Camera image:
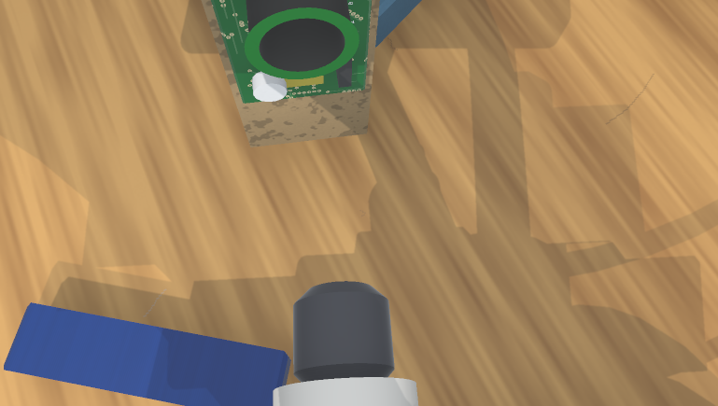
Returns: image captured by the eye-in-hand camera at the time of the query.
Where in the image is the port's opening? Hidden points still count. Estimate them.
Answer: [302, 46]
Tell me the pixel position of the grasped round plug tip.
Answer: [340, 291]
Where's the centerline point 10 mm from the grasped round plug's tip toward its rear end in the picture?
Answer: [343, 358]
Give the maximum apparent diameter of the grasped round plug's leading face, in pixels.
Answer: 66
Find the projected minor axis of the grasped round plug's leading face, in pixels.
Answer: 19
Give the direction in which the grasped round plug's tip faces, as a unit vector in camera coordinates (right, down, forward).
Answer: [-0.05, -0.89, 0.46]
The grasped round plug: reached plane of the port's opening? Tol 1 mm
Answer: No
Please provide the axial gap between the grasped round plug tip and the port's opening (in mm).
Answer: 42.0
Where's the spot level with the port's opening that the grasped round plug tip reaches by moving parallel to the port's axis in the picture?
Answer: [309, 62]
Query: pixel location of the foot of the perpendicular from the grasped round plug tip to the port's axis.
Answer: [333, 285]
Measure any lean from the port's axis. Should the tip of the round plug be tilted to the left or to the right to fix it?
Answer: The tip should be tilted to the left.
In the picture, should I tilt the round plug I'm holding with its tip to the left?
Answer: Yes
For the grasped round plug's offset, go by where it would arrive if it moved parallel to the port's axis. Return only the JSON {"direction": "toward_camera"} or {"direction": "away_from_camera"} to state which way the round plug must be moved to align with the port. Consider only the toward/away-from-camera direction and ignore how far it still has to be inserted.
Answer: {"direction": "toward_camera"}
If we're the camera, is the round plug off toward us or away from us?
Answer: away from us
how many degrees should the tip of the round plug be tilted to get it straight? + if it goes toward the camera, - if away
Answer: +5°
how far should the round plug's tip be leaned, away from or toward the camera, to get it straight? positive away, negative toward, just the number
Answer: -5°
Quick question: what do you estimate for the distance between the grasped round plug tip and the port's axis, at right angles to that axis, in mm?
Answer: 4.9
